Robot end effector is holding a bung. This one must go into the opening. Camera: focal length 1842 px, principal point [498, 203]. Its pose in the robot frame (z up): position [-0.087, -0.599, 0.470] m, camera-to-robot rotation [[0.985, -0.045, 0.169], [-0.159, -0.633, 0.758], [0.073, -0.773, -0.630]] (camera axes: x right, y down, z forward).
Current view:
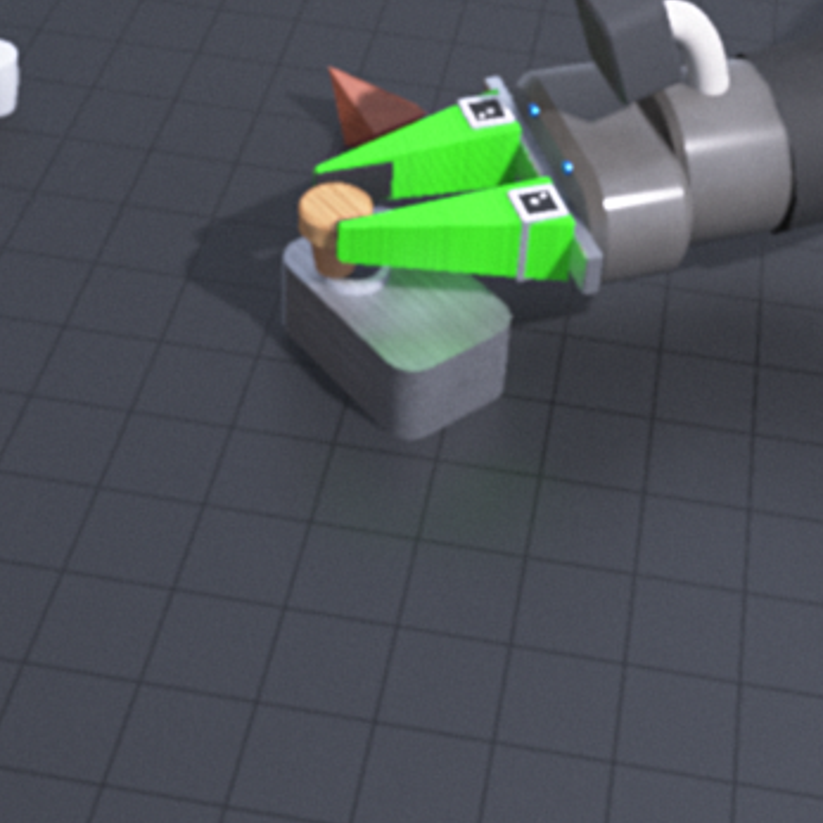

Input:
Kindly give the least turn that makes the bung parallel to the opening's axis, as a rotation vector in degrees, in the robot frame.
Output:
[0, 0, 0]
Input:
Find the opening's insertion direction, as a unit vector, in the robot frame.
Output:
[0.00, 0.00, -1.00]
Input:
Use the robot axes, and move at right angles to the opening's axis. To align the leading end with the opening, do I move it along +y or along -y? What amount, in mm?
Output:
1.0 mm +y
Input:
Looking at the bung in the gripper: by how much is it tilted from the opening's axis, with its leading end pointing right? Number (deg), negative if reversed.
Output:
0
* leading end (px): [334, 265]
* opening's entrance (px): [355, 262]
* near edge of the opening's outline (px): [355, 280]
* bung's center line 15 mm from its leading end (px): [335, 232]
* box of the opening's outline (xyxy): [329, 245, 382, 280]
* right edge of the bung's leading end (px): [354, 265]
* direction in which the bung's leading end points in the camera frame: [-0.07, 0.78, 0.63]
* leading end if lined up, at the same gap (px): [355, 262]
